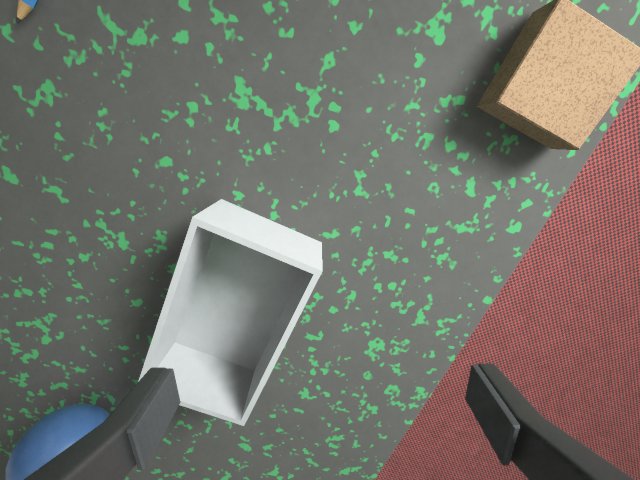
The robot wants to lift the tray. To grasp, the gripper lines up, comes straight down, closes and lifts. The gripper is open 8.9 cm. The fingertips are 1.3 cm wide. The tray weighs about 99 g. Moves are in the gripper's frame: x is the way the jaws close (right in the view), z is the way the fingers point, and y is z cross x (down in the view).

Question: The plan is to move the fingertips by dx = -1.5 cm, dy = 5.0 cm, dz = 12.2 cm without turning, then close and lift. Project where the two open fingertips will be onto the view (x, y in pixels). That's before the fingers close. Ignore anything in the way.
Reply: (242, 308) and (360, 307)

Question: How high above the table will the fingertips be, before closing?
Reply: 1.4 cm

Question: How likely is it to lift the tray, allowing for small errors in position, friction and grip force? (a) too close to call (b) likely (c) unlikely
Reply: b

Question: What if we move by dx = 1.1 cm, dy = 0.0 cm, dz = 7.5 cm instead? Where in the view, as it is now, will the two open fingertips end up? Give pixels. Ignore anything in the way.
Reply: (259, 276) and (421, 274)

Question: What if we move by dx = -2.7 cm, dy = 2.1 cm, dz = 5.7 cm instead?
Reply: (181, 330) and (355, 327)
